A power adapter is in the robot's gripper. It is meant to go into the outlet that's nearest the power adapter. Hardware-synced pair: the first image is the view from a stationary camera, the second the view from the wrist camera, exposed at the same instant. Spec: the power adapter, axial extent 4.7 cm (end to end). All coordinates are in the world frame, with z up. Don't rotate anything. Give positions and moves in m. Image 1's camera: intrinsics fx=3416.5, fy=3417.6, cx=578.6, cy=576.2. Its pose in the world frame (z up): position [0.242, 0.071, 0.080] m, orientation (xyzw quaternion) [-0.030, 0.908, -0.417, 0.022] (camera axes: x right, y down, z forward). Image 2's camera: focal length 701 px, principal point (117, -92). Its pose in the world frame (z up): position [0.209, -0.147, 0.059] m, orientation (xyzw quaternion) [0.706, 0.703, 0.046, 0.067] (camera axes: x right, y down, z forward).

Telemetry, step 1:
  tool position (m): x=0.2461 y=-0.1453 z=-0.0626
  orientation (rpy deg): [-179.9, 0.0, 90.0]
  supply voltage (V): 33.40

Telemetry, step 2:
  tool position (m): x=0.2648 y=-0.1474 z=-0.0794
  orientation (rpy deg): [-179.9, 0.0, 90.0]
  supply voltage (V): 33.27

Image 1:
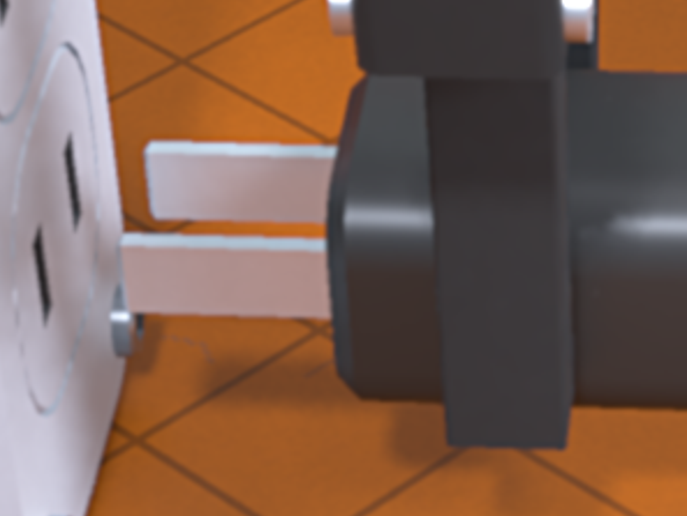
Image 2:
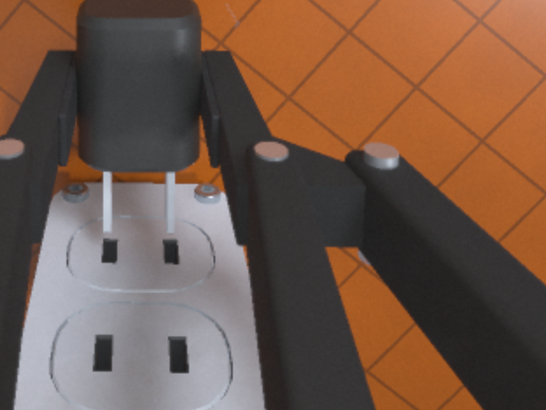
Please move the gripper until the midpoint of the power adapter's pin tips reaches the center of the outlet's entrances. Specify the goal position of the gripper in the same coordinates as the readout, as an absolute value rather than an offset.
x=0.2709 y=-0.1471 z=-0.0797

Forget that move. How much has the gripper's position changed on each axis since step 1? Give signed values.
x=0.0187 y=-0.0021 z=-0.0168

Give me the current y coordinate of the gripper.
-0.1474
